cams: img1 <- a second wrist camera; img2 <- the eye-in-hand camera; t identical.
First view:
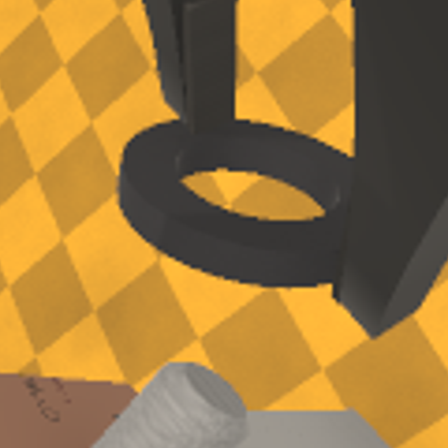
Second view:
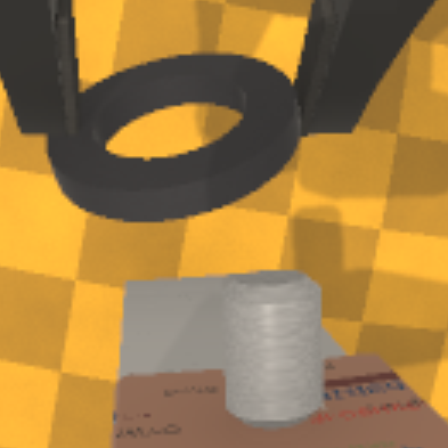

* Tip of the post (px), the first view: (215, 389)
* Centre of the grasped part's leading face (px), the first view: (250, 210)
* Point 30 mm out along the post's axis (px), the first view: (374, 205)
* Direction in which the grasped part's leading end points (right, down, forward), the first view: [-0.18, 0.89, 0.42]
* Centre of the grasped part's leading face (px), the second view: (176, 144)
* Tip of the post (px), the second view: (270, 277)
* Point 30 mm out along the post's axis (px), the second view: (258, 59)
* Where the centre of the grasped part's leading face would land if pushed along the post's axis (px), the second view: (184, 286)
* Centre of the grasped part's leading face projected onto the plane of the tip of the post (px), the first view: (156, 323)

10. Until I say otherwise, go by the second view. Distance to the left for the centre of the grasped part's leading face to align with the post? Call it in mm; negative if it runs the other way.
-11.7

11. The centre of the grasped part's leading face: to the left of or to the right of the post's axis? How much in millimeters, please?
Left, 11.7 mm

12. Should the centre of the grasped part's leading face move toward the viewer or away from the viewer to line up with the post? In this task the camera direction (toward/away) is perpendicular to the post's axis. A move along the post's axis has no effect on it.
Away

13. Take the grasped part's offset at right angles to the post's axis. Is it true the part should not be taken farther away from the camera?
No

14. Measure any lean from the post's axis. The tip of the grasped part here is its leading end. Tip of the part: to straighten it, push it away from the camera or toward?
Toward

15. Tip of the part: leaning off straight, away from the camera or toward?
Away

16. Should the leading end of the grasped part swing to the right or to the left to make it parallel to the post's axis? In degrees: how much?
Left, 6.8 deg

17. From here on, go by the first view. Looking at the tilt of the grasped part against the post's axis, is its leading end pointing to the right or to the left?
Right

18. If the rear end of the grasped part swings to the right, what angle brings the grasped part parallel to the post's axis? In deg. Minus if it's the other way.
21.8
